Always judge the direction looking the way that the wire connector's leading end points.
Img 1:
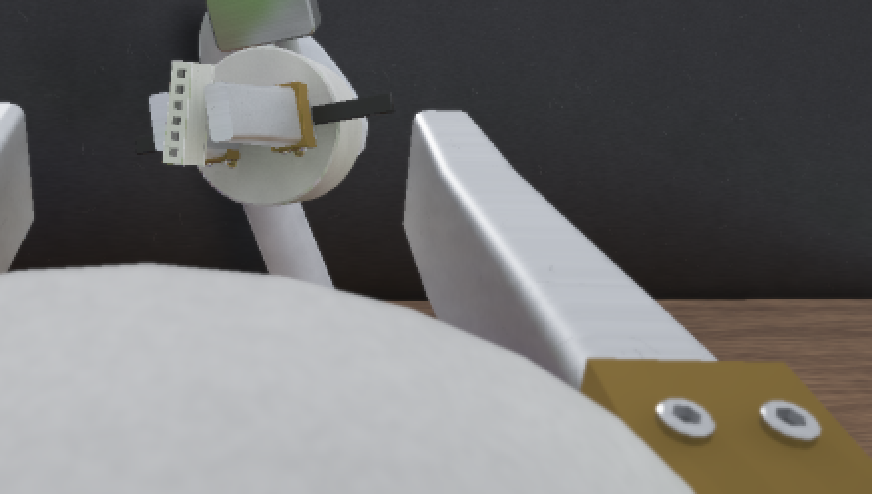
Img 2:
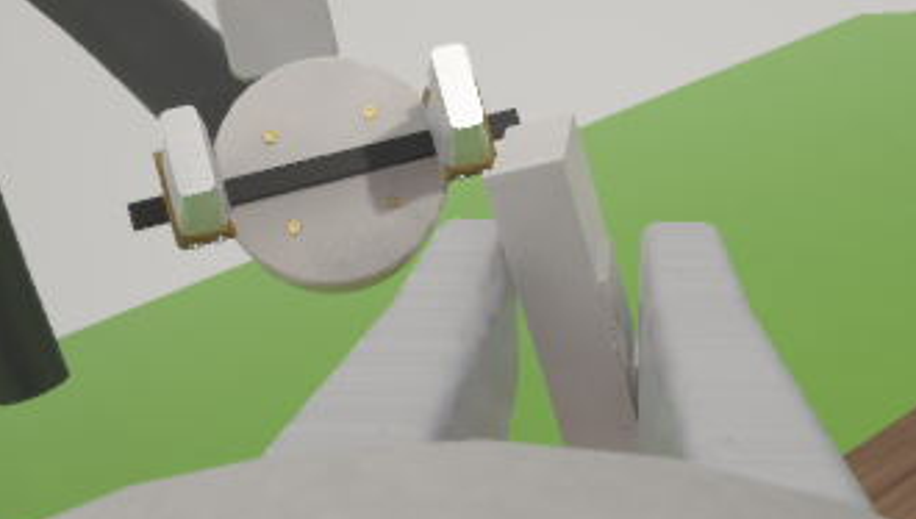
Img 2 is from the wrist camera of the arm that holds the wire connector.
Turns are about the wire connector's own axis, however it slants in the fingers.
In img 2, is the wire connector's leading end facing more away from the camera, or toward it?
Away

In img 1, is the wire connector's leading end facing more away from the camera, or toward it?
Toward

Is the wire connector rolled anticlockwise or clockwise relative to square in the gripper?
Anticlockwise
